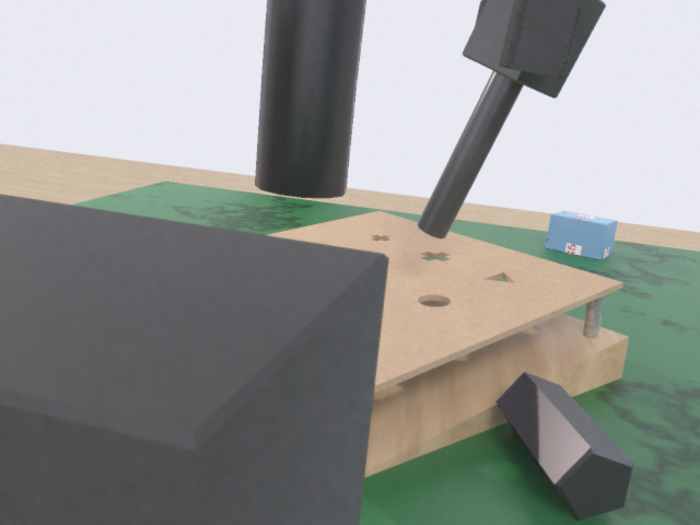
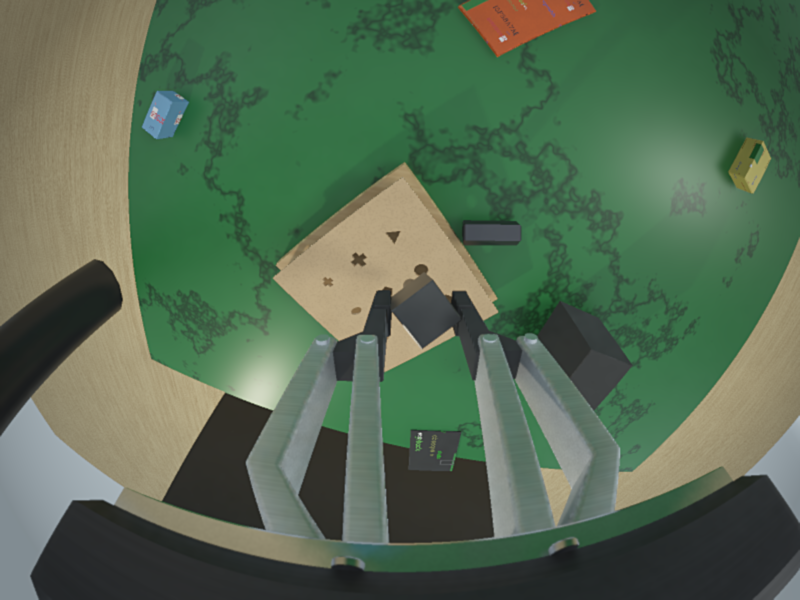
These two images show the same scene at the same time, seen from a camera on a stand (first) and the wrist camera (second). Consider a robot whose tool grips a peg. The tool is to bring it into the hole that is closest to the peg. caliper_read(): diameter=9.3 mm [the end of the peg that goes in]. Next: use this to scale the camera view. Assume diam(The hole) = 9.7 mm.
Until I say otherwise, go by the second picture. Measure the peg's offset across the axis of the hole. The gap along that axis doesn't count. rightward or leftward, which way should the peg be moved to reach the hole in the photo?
rightward
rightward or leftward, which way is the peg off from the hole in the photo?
leftward
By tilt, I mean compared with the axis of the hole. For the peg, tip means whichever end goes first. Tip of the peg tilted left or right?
Left
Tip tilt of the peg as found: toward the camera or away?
As found, the tip is tilted 22.7° away from the camera.
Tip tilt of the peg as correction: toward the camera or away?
As correction, the tip should be tilted 22.7° toward the camera.
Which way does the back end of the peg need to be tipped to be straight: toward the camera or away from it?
The back end needs to be tipped away from the camera.
